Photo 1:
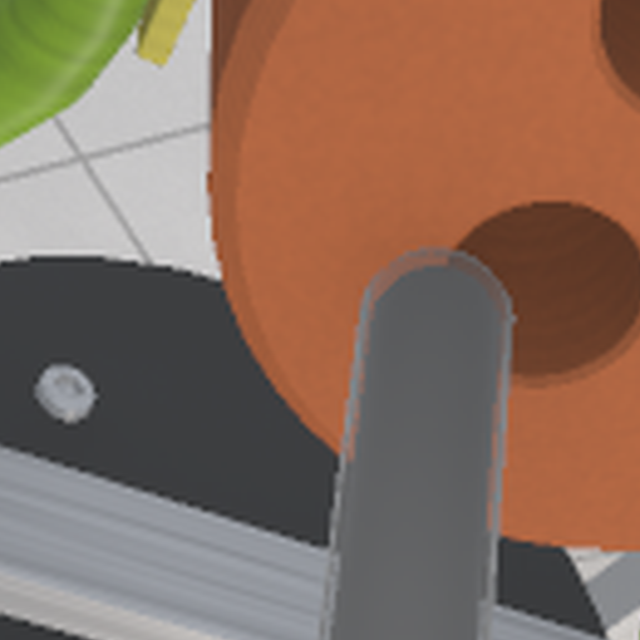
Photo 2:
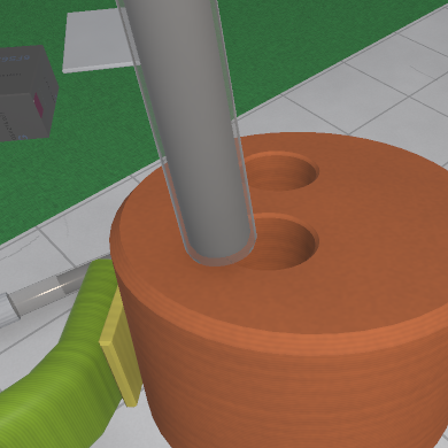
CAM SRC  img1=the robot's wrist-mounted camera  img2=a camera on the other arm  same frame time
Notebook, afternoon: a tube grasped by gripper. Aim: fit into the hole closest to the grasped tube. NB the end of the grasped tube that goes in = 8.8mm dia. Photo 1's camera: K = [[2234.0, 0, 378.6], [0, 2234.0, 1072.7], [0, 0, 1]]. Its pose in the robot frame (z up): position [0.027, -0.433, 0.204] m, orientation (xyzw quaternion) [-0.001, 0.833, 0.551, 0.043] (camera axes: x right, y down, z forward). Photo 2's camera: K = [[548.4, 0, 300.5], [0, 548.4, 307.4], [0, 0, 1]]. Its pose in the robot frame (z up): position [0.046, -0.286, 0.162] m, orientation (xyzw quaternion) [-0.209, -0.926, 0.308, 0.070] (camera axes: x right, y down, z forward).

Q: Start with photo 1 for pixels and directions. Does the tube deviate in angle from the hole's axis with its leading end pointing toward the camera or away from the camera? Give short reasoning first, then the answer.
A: If it were straight, the tube would be seen about 38° from end-on
It's seen about 36° from end-on
Its tail end leans 38 - 36 = 2° toward the camera, so its leading end points away from the camera
Answer: away
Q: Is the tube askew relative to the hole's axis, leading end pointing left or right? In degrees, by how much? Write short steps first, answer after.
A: Leading end at (437, 308)
20 mm back along its center line: (413, 546)
If it were straight, that would be at (454, 554)
The difference has a component of 39.3 px left
At about 19.05 px/mm, that's 39.3 / 19.05 = 2.1 mm
Its tail end leans asin(2.1 / 20) = 6° that way, so its leading end points right
Answer: 6° right
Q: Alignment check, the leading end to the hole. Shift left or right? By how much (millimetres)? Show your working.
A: Leading end at (437, 308), hole at (543, 297)
Gap along the axis ≈ 0.6 mm
Pushed straight in, it lands at (437, 301)
Its miss has a component of 106.1 px left
Scale that way ≈ 17.41 px/mm
Offset = 106.1 / 17.41 = 6.1 mm
Answer: 6.1 mm right
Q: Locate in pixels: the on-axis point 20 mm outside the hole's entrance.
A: (569, 542)
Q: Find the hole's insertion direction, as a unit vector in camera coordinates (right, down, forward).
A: [-0.03, -0.84, 0.55]
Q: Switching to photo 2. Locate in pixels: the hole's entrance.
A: (268, 239)
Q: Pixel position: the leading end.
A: (222, 246)
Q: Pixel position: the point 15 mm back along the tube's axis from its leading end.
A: (196, 130)
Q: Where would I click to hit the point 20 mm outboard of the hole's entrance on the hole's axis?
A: (265, 78)
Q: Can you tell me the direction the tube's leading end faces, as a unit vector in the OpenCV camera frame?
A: [0.08, 0.74, 0.67]
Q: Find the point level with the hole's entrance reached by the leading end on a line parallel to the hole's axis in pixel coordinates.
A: (222, 250)
